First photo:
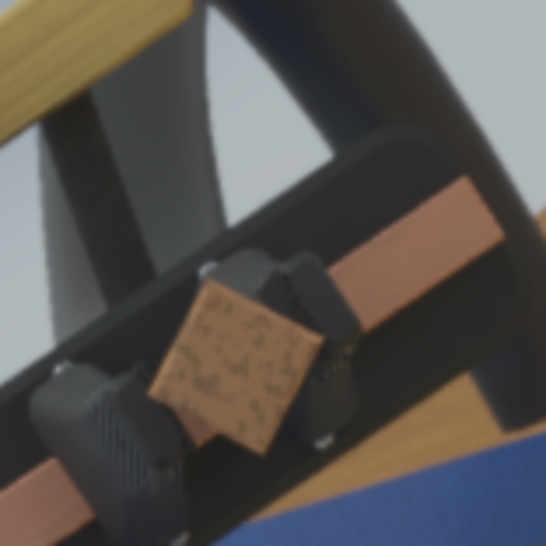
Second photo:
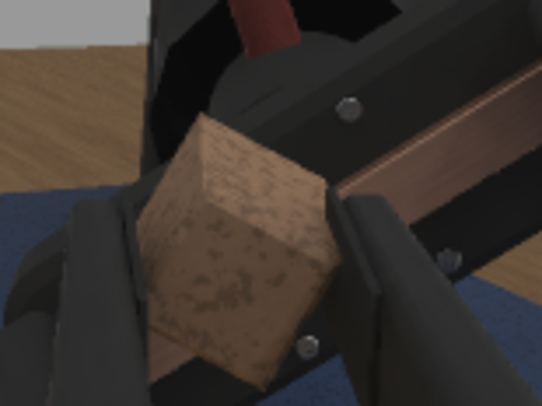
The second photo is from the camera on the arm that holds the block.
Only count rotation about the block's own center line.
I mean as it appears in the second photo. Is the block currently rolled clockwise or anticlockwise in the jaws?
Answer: Clockwise
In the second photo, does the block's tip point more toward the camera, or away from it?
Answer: Away
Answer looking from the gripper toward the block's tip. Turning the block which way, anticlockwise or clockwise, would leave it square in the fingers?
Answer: Anticlockwise
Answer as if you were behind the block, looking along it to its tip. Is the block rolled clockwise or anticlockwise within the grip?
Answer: Clockwise
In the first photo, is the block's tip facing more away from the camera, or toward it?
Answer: Toward
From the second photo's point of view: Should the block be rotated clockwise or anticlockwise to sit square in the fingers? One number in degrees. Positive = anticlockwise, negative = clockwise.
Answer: 29
